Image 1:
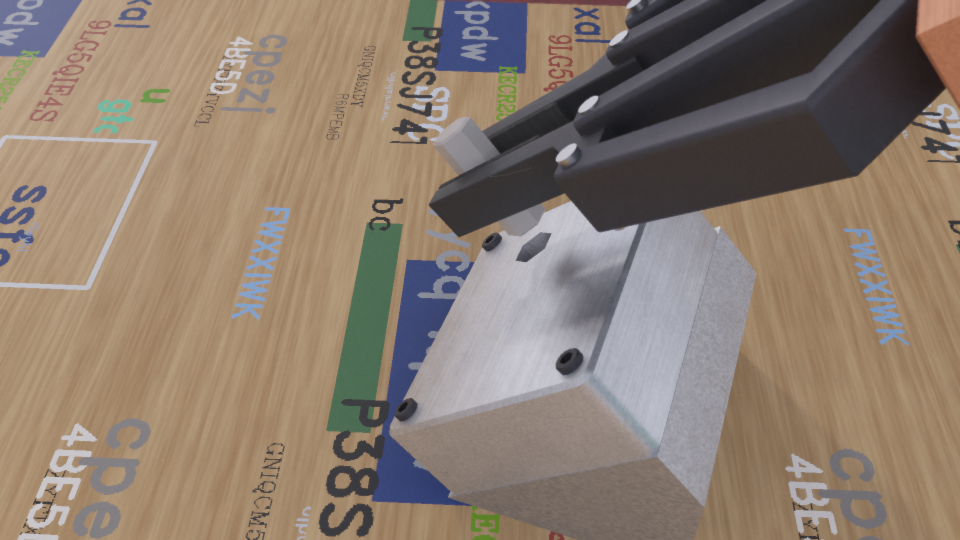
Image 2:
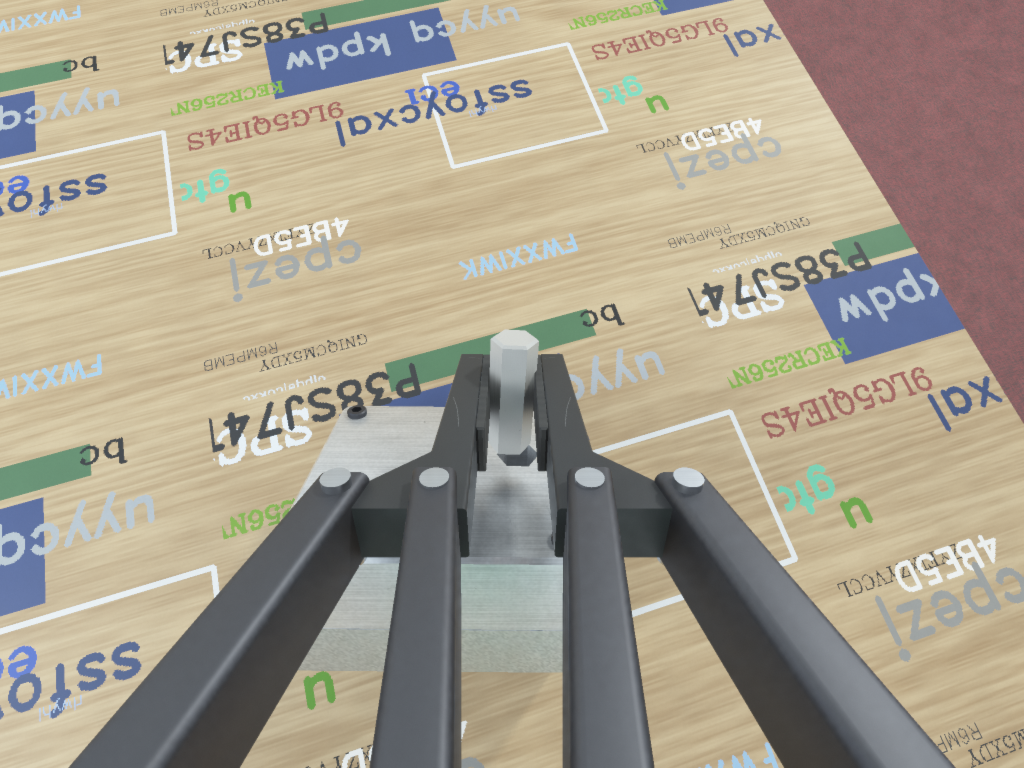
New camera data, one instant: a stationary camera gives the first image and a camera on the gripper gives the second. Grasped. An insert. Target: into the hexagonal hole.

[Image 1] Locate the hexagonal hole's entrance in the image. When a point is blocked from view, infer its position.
[533, 247]

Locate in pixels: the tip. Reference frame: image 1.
[528, 223]

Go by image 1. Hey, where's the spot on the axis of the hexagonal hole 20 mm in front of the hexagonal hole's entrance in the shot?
[480, 187]

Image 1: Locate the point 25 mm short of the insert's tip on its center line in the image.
[460, 142]

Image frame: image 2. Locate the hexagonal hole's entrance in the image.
[517, 454]

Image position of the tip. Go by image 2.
[508, 444]

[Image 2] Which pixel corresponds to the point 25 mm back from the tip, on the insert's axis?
[514, 352]

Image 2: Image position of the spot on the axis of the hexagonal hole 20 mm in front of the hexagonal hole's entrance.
[519, 388]

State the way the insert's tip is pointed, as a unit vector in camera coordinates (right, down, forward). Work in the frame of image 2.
[-0.05, 0.86, 0.50]

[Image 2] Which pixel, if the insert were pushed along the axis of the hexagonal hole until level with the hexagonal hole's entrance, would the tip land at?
[508, 468]

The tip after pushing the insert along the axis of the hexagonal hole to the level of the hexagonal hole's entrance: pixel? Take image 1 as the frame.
[547, 246]

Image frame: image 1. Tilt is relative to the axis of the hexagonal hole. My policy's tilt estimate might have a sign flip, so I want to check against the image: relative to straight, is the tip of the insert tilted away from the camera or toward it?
The tip is tilted toward the camera.

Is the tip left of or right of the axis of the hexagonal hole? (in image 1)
right

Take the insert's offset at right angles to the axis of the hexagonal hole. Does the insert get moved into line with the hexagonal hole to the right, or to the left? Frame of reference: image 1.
left

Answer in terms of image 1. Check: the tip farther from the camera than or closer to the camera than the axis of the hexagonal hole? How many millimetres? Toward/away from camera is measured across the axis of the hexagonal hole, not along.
closer, 5.4 mm

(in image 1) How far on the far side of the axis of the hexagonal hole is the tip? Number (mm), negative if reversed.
-5.4
